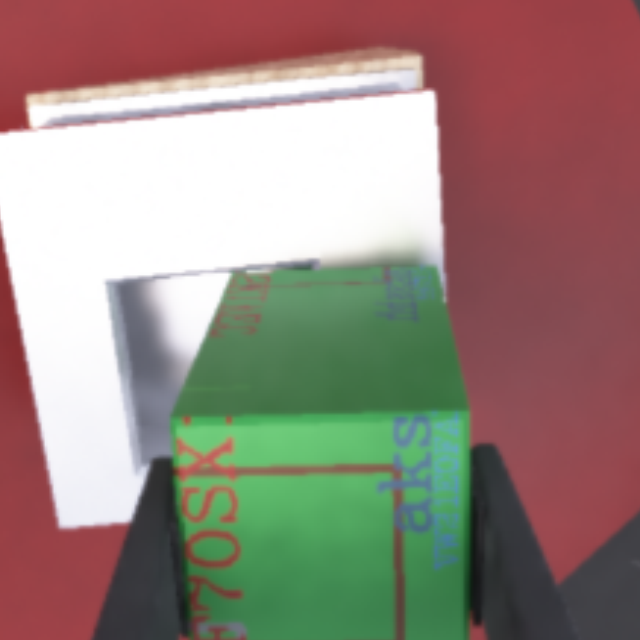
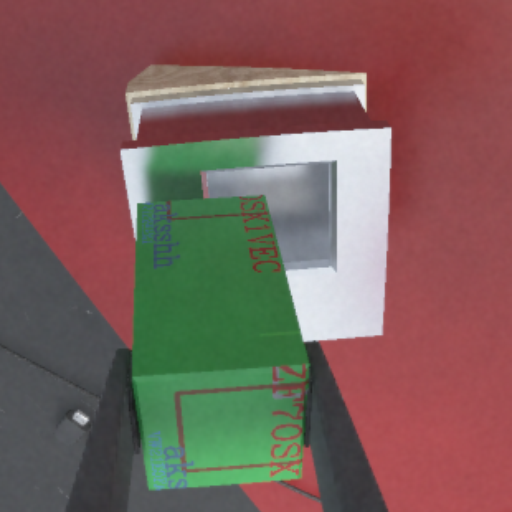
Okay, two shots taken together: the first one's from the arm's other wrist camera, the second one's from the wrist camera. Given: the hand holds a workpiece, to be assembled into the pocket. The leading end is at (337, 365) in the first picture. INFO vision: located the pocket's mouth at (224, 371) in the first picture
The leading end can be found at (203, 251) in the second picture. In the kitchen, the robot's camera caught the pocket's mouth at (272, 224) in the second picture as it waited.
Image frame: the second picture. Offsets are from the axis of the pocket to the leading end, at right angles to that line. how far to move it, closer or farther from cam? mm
closer, 1.7 mm
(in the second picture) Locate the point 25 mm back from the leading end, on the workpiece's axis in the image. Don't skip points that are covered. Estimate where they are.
(209, 302)
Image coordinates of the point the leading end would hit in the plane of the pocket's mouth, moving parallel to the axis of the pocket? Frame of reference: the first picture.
(336, 350)
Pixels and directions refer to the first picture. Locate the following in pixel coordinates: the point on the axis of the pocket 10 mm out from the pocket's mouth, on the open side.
(221, 389)
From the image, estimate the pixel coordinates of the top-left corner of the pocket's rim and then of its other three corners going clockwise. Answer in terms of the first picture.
(112, 285), (312, 266), (330, 452), (141, 469)
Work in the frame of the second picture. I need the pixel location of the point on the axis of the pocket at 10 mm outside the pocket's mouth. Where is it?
(275, 241)
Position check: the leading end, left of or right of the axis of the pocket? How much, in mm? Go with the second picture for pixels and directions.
20.8 mm left
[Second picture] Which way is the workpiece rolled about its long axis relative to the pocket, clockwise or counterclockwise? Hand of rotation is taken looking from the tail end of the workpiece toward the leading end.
clockwise
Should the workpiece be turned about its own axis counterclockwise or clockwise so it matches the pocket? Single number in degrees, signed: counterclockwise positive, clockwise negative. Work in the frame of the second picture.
3
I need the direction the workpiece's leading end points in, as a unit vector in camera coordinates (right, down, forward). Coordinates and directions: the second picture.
[-0.07, -0.62, 0.78]
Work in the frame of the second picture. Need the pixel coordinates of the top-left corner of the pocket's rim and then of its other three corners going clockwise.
(206, 175), (331, 165), (332, 269), (217, 279)
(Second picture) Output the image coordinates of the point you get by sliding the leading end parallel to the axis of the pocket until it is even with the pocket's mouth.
(203, 235)
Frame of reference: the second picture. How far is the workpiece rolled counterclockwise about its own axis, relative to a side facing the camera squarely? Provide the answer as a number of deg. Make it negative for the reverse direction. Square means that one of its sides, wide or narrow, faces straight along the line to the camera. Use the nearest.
-3
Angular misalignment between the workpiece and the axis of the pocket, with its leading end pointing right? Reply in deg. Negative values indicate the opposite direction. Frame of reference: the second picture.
-3
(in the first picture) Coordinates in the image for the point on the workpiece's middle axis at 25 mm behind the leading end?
(333, 415)
